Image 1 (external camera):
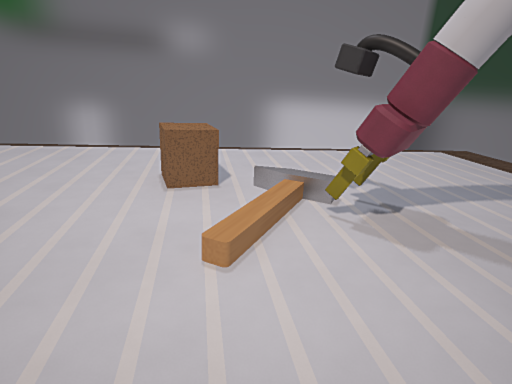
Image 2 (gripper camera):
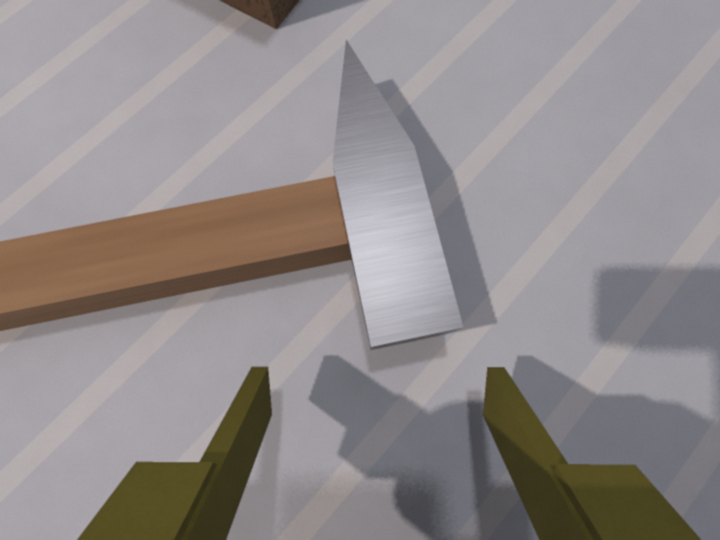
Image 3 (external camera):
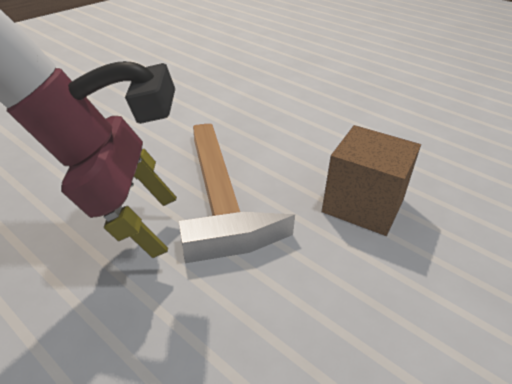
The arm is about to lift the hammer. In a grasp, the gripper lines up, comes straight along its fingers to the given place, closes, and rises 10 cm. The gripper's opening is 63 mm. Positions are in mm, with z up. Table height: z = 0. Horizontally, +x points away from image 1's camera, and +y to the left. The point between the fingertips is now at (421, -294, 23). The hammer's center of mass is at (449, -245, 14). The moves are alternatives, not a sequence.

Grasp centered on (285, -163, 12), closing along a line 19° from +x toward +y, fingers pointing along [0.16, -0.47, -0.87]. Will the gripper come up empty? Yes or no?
Yes

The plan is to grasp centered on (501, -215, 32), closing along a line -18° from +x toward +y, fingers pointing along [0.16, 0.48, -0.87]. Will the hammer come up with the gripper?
No.

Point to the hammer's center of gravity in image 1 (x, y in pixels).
(297, 186)

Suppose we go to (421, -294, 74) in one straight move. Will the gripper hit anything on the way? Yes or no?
No

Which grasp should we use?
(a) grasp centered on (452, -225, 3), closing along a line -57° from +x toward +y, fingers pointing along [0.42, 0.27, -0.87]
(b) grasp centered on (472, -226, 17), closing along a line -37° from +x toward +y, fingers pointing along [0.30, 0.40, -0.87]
(b)

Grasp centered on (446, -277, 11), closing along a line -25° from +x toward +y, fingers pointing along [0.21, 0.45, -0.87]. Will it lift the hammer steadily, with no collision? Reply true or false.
true

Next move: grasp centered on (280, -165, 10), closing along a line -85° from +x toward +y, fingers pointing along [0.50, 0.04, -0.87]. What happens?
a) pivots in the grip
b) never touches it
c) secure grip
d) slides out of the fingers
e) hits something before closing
d

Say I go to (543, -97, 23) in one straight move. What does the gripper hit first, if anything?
The hammer

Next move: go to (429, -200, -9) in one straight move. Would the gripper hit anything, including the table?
Yes

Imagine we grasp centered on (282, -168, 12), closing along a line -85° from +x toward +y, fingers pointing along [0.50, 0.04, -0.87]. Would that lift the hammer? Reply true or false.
false

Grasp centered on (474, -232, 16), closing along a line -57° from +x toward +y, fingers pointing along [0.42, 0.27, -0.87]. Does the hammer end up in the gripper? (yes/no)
yes

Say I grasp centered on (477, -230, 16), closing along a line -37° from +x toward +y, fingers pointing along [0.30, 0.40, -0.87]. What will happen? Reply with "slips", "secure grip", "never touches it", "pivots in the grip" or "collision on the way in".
secure grip
